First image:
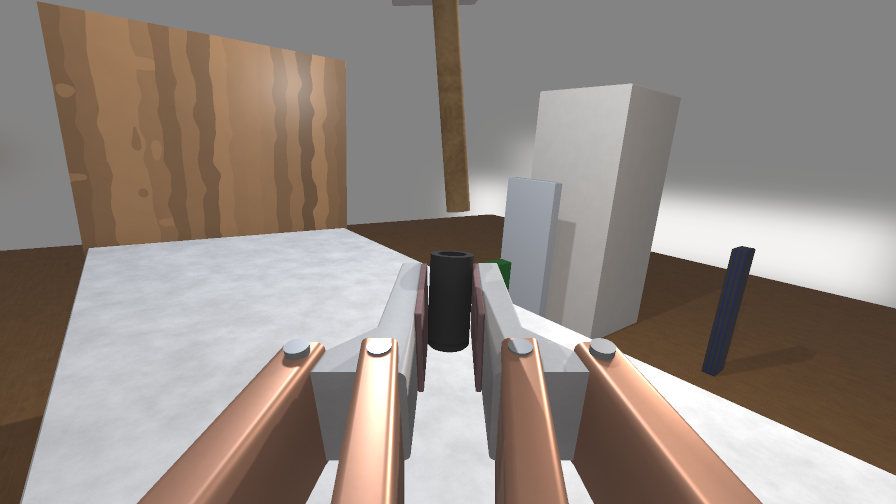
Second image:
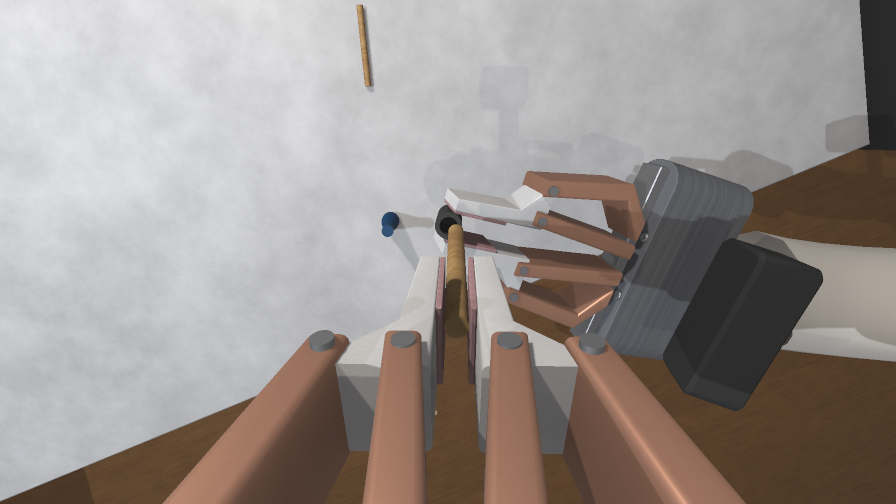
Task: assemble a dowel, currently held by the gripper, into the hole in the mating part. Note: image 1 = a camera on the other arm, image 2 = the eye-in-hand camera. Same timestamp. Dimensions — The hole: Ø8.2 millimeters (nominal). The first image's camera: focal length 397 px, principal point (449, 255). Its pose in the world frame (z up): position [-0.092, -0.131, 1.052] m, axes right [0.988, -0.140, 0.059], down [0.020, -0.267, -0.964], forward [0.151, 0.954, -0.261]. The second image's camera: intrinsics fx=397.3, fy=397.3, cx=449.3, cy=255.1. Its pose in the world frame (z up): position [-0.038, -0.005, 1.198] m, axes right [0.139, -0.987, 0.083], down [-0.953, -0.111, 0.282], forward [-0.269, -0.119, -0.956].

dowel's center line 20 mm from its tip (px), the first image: (453, 134)
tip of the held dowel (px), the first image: (458, 211)
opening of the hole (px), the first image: (452, 253)
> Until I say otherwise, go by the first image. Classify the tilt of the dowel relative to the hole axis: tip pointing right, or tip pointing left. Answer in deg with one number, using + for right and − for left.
+7
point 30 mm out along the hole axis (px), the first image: (457, 144)
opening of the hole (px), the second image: (448, 226)
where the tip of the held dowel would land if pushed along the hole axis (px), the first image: (456, 255)
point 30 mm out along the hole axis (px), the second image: (446, 241)
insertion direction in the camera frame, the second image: [0.02, -0.27, 0.96]
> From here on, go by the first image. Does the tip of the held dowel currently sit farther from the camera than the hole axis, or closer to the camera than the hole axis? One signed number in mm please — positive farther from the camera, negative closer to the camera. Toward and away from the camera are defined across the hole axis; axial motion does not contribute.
-3
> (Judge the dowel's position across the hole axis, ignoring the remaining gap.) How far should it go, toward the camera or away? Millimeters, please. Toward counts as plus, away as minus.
-3 mm
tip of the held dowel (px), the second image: (456, 231)
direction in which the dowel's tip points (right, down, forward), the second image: [0.01, -0.38, 0.92]
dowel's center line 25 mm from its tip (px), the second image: (456, 253)
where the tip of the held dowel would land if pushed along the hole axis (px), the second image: (456, 225)
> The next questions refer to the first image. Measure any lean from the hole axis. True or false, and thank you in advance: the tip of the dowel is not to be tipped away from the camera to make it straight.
True
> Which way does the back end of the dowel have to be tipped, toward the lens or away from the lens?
Away from the lens
